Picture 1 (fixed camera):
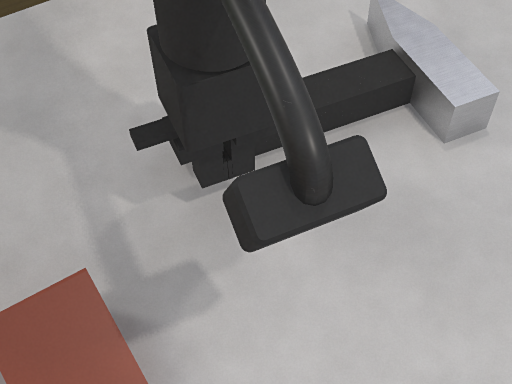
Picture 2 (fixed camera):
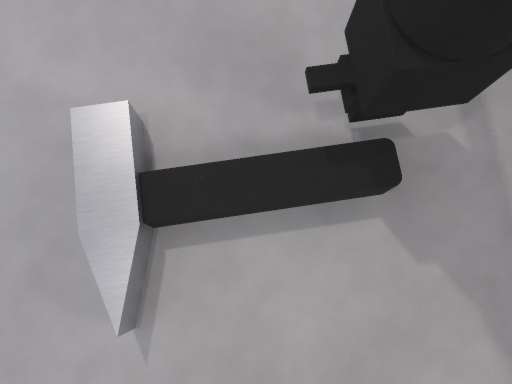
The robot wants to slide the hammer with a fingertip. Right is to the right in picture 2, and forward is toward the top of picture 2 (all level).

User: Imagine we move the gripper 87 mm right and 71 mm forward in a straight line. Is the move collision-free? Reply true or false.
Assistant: false
